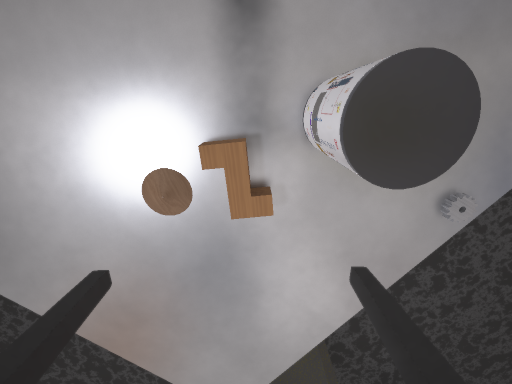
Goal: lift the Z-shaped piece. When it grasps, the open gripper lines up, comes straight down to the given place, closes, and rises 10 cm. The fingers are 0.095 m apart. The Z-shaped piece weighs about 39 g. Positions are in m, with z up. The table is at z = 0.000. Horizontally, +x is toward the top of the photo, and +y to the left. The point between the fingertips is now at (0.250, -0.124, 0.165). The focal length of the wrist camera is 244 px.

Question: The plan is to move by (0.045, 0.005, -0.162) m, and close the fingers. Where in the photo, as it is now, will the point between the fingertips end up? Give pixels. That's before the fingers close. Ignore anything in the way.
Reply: (237, 126)

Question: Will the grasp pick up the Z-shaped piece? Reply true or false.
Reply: false
